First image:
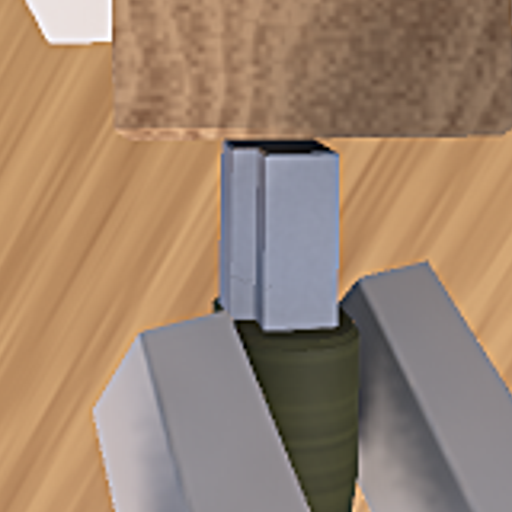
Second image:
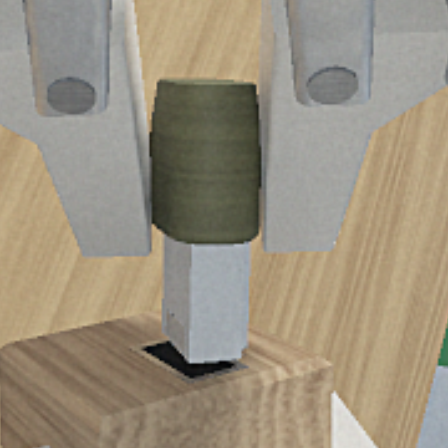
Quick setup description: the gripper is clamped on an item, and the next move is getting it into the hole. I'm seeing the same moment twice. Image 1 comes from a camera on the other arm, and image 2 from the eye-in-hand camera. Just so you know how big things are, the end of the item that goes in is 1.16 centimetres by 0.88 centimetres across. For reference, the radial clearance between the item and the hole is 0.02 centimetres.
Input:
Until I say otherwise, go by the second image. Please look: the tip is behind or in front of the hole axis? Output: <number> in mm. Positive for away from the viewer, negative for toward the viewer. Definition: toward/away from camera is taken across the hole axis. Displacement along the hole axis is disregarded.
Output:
-0.3
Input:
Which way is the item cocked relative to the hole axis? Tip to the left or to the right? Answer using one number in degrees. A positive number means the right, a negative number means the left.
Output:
-2
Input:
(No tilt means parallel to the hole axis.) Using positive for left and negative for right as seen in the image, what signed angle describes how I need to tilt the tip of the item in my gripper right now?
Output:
-2°
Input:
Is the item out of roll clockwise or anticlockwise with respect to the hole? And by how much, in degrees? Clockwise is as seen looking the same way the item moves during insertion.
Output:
Clockwise, 16 deg
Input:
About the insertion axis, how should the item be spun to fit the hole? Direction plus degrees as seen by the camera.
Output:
CCW 16°
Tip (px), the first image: (286, 142)
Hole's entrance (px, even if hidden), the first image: (298, 122)
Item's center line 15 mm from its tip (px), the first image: (283, 309)
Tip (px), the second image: (199, 346)
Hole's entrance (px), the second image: (187, 357)
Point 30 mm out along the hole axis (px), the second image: (183, 123)
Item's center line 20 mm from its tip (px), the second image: (202, 190)
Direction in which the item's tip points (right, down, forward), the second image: [-0.01, 0.99, 0.10]
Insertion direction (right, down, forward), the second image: [0.02, 0.99, 0.12]
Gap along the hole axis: 1.6 mm
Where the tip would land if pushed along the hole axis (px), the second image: (199, 358)
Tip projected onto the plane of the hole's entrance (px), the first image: (285, 124)
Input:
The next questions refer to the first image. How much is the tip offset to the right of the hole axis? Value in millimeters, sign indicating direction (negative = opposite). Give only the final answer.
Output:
-1.2
